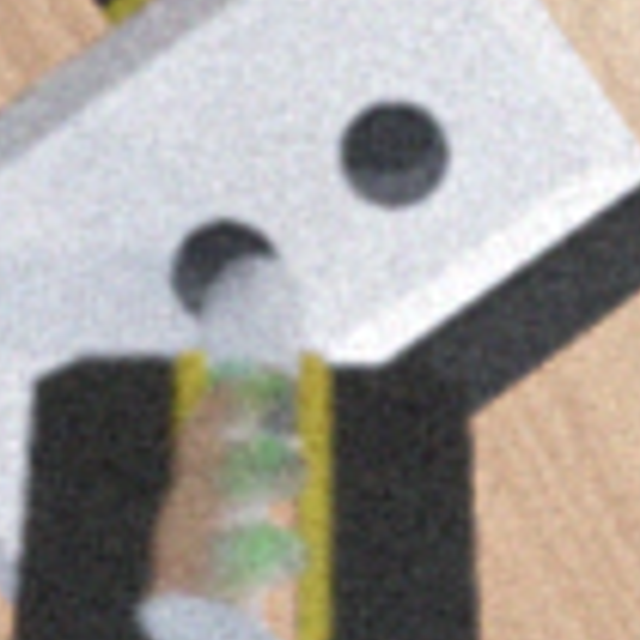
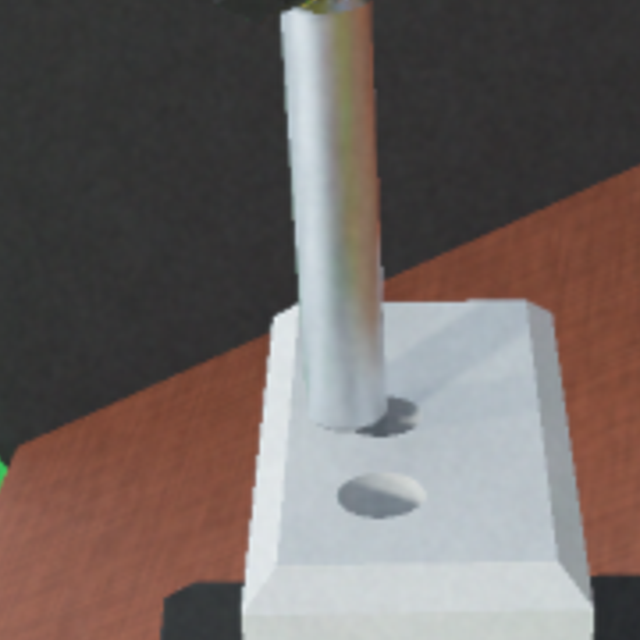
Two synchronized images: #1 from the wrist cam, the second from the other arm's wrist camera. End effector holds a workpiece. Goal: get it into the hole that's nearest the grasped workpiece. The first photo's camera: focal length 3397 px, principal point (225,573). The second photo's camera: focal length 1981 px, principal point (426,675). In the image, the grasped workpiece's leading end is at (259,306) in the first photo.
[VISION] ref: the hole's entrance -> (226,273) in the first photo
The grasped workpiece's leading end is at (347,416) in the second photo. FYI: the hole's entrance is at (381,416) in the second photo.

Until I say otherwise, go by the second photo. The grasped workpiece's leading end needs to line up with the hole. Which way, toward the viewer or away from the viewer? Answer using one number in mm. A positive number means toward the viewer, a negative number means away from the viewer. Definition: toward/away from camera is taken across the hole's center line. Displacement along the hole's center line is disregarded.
-0.3
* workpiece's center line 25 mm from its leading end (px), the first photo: (248,402)
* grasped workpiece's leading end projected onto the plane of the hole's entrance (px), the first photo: (259,306)
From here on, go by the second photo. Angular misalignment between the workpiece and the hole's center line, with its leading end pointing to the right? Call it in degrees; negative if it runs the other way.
0.7
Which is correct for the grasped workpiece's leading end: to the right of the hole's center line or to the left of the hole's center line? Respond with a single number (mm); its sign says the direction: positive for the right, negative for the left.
-2.4
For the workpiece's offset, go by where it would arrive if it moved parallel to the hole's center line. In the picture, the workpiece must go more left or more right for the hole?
More right
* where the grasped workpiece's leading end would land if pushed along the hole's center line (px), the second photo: (347,419)
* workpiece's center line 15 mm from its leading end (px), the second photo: (336,213)
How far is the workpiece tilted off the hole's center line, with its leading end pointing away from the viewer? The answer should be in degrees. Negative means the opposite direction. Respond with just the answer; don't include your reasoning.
-1.4
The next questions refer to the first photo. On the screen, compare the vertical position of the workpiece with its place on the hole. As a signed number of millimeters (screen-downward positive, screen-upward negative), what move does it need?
-1.7 mm
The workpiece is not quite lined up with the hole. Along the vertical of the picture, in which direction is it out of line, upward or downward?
Downward
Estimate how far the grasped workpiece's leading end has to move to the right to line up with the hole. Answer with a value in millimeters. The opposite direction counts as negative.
-1.7
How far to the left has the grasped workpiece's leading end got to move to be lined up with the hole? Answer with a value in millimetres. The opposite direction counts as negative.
1.7
